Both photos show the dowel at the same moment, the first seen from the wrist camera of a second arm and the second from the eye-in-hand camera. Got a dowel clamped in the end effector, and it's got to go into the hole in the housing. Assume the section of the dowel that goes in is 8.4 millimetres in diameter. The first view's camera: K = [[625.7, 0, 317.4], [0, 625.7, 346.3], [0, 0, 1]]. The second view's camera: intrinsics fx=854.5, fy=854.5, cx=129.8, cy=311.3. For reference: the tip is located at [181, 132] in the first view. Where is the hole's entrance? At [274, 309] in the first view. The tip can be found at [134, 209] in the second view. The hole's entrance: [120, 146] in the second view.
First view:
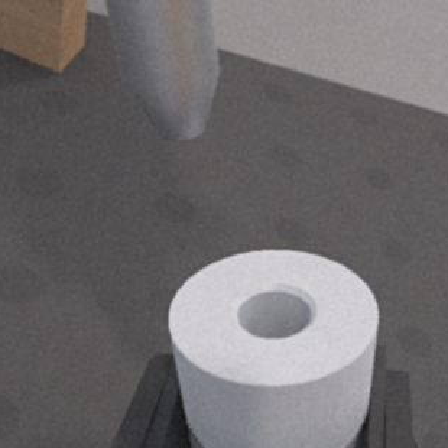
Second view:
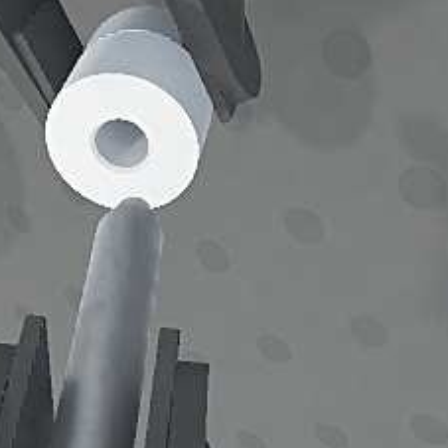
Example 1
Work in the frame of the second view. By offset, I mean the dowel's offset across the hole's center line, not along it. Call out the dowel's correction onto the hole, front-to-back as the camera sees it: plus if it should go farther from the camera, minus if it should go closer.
+6.2 mm
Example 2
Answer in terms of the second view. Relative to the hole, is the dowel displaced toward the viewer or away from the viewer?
Toward the viewer
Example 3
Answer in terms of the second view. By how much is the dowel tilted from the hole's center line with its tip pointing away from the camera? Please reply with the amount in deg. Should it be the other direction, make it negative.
-1
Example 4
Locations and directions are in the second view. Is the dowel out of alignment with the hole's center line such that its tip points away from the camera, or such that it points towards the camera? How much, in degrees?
towards, 1 deg
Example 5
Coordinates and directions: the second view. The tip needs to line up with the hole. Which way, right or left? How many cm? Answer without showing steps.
left, 0.52 cm
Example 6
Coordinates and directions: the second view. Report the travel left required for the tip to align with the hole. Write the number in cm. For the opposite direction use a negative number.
0.52
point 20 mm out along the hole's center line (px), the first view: [268, 144]
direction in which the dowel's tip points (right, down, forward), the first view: [0.04, 0.80, 0.60]
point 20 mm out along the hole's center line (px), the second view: [86, 223]
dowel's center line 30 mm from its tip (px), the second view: [102, 388]
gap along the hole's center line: 2.09 cm
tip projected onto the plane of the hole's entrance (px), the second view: [165, 127]
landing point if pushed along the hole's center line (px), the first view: [204, 307]
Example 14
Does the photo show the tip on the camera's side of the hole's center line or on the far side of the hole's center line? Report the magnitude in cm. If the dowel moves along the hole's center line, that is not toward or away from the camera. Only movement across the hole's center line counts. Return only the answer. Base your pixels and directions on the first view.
far side, 0.15 cm
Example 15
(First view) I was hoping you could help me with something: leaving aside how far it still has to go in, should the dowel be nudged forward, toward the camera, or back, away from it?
forward
